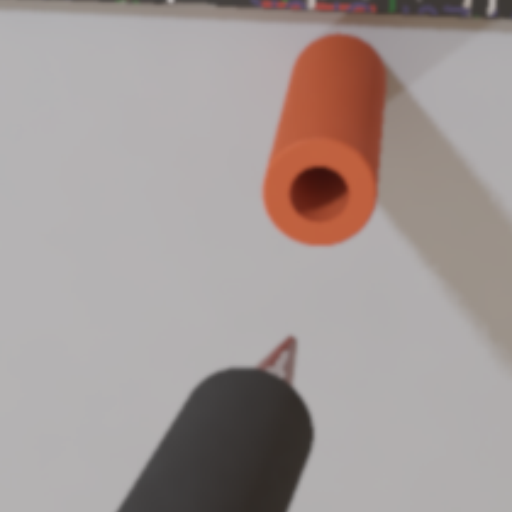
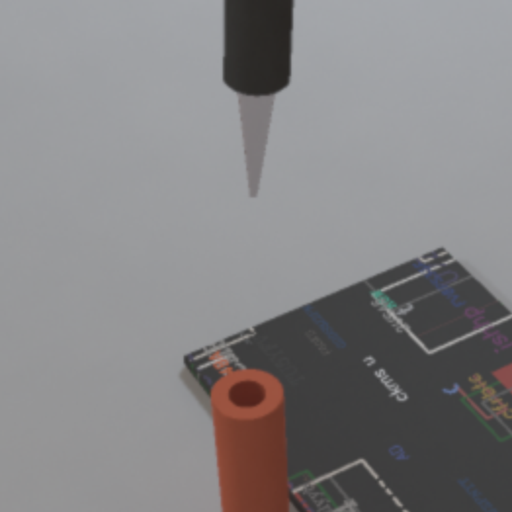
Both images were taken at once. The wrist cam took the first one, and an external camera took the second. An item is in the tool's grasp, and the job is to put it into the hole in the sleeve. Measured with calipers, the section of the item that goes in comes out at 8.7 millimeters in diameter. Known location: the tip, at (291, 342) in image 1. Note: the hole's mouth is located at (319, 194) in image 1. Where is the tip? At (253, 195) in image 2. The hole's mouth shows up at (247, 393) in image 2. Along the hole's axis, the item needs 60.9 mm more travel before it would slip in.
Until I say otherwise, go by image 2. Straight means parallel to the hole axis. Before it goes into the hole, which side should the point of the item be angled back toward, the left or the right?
It should be angled back toward the right.

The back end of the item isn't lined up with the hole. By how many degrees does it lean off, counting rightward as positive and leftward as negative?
+4.5°

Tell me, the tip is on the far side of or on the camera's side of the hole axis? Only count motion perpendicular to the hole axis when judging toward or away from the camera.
far side

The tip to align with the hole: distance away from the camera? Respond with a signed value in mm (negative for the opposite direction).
-2

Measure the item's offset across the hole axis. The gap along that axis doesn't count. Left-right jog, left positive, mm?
5 mm

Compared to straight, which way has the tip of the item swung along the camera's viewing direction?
Toward the camera

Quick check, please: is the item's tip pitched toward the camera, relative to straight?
Yes
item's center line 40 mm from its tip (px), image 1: (224, 474)
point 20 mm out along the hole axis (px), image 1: (310, 245)
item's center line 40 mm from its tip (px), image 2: (258, 28)
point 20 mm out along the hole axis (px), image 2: (242, 336)
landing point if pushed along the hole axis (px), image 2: (265, 386)
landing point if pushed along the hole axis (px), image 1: (322, 164)

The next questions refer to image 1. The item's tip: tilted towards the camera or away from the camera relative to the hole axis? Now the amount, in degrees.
away, 7.1°

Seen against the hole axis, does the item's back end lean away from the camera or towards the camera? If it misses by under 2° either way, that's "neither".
towards
